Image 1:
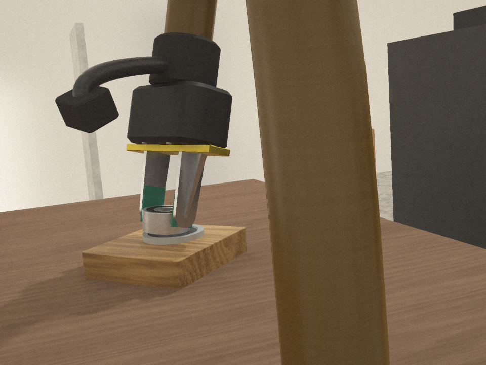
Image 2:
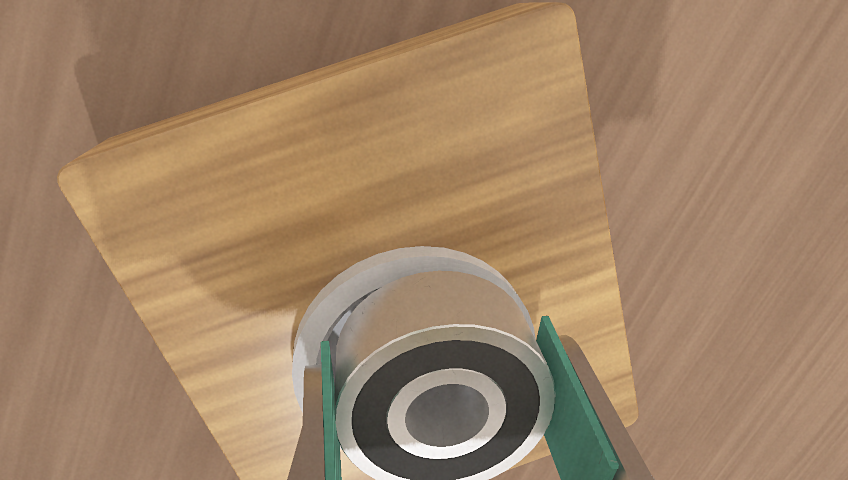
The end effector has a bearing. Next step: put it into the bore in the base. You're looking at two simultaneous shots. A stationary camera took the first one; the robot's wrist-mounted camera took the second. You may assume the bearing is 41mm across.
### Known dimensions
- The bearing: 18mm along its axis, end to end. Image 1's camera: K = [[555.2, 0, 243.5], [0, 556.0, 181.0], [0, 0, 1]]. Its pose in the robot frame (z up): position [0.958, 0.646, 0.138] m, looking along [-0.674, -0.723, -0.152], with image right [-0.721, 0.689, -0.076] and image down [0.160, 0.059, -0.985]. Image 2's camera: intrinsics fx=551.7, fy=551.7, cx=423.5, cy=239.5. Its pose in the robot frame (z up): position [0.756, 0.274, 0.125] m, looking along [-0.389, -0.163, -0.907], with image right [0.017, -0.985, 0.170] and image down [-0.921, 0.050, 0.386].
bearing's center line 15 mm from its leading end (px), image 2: (445, 405)
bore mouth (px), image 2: (418, 368)
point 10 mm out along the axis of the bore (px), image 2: (426, 398)
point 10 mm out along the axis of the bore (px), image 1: (172, 219)

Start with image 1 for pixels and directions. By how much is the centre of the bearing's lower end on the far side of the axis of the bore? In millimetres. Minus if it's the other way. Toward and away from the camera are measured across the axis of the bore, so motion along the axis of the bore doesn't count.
-0.3

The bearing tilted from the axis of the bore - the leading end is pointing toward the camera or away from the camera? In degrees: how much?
toward, 0.5°

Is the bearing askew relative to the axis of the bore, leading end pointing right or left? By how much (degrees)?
left, 5.5°
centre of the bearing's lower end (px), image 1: (166, 229)
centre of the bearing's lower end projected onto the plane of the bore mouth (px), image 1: (166, 231)
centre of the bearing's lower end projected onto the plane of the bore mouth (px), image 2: (432, 348)
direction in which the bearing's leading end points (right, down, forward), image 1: [-0.02, 0.99, 0.13]
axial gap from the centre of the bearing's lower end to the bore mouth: 2.1 mm
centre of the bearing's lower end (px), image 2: (434, 354)
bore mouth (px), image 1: (173, 230)

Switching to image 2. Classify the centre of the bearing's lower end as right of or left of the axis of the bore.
right

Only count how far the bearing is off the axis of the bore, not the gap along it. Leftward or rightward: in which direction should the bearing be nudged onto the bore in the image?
Leftward
